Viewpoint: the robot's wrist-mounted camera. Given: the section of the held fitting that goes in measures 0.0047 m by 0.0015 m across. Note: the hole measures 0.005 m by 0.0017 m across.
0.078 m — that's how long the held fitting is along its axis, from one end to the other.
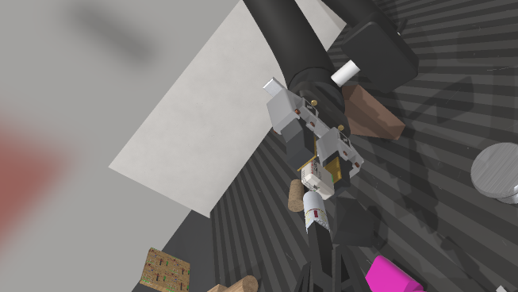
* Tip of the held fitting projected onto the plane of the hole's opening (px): [311, 185]

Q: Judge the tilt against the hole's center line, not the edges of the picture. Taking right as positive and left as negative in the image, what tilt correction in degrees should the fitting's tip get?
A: 4°

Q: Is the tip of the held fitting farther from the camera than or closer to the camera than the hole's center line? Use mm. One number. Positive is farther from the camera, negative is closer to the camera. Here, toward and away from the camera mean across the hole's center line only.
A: -2.5

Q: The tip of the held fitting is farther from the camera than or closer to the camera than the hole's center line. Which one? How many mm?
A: 2.5 mm closer

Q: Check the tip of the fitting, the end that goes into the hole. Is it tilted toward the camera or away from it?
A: Away from it

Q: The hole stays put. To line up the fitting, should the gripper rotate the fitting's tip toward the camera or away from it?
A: Rotate the tip 17° toward the camera.
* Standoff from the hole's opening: 6.8 mm
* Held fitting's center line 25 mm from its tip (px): [315, 212]
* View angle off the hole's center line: 41°

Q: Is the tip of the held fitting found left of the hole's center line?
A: Yes

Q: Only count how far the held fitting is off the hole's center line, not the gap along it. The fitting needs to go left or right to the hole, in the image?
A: Right

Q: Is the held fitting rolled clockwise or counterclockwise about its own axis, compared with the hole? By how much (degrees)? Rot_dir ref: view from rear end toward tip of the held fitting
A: Hard to tell from this view: somewhere between 8° clockwise and 33° counterclockwise. A closer look or another angle would help.
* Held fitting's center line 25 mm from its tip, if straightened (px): [312, 224]
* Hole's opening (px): [316, 187]
